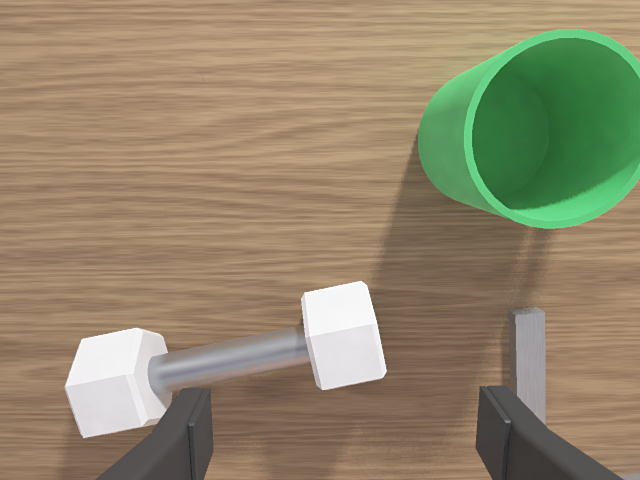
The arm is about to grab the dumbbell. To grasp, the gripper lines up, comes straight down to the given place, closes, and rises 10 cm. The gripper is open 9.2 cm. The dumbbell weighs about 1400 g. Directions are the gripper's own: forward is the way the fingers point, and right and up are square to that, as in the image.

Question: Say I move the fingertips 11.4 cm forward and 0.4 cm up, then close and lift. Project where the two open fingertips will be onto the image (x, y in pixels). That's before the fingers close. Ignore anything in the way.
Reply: [254, 301] and [409, 300]

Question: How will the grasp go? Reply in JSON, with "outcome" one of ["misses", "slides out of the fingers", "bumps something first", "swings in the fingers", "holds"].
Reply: {"outcome": "slides out of the fingers"}

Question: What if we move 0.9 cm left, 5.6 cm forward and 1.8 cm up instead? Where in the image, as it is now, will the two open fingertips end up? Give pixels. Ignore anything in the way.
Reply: [217, 313] and [417, 311]

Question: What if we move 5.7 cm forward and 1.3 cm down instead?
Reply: [240, 374] and [433, 373]

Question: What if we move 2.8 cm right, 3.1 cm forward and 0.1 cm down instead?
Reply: [295, 377] and [516, 375]
